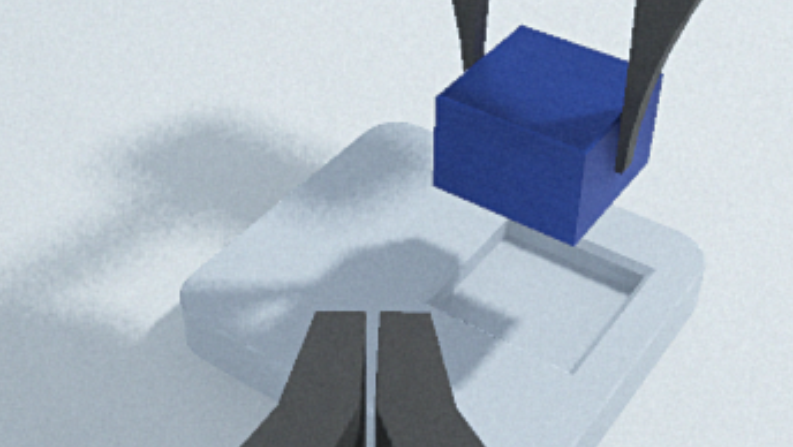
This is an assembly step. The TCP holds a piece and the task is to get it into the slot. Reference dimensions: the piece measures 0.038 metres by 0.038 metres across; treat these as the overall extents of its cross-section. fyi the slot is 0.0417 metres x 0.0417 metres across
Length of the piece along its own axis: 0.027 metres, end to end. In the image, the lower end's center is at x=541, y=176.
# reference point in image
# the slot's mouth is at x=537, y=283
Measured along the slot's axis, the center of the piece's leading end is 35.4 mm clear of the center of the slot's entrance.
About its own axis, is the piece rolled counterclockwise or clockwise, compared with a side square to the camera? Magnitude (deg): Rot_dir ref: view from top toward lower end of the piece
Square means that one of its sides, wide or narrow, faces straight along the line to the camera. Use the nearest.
26° clockwise
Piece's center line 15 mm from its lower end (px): x=546, y=125
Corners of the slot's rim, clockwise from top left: x=509, y=212, x=646, y=270, x=569, y=366, x=426, y=297
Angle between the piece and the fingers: 0°
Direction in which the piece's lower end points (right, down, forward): [0.01, 0.77, 0.63]
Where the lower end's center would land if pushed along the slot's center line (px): x=530, y=283
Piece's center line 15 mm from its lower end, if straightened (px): x=546, y=125
